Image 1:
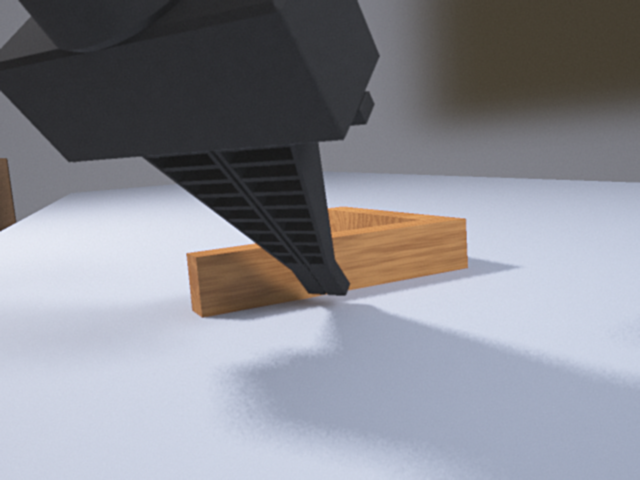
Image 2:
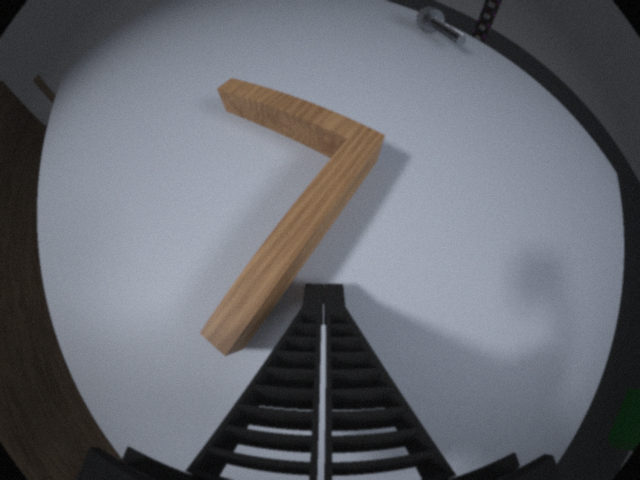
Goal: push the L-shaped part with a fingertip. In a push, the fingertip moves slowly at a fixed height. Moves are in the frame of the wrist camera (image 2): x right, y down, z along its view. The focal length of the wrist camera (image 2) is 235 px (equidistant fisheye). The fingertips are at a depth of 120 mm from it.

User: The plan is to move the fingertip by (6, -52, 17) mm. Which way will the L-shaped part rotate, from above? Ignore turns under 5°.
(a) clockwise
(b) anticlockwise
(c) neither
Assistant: c

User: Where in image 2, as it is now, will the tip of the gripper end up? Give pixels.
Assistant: (333, 194)

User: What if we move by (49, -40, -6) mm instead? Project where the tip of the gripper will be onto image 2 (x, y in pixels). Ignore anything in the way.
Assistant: (418, 211)

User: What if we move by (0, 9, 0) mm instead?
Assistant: (324, 305)
